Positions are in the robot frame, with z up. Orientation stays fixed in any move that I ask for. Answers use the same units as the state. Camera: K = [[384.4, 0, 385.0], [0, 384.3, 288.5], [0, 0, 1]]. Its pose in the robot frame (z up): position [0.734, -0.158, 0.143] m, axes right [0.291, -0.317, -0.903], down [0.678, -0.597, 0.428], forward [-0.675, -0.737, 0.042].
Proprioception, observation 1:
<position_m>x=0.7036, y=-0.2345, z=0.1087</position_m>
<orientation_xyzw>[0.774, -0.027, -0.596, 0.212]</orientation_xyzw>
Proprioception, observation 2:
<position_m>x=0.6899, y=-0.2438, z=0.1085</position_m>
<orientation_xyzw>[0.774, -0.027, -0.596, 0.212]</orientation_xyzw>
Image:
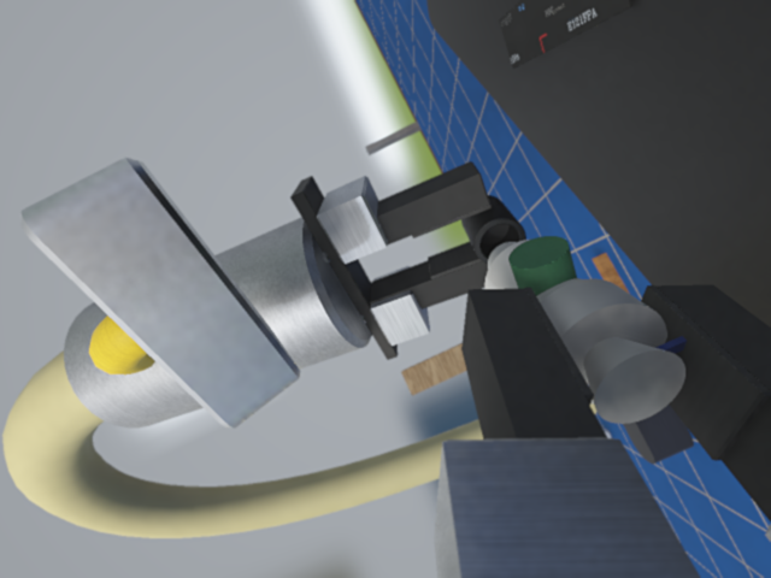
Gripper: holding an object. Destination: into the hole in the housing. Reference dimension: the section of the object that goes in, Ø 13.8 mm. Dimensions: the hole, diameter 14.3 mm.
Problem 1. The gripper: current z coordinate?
0.1085
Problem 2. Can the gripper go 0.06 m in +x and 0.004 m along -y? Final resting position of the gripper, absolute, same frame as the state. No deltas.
x=0.7499, y=-0.2478, z=0.1085
